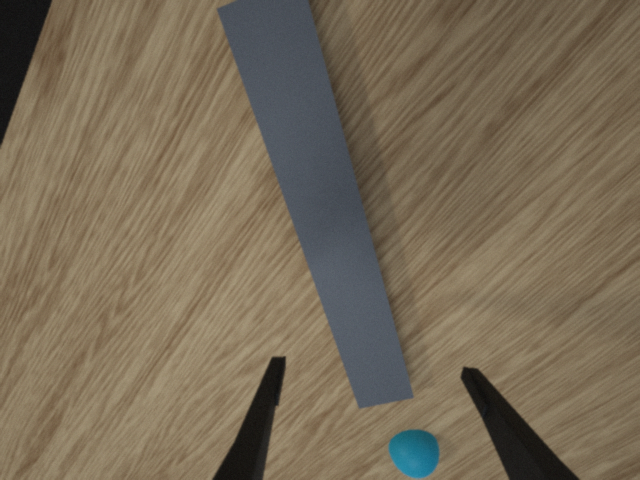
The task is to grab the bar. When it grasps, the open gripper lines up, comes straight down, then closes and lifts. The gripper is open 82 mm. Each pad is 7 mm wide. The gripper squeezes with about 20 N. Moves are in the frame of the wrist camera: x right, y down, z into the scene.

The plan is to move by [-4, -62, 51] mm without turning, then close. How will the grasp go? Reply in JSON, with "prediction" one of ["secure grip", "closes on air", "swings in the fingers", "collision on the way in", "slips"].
{"prediction": "secure grip"}
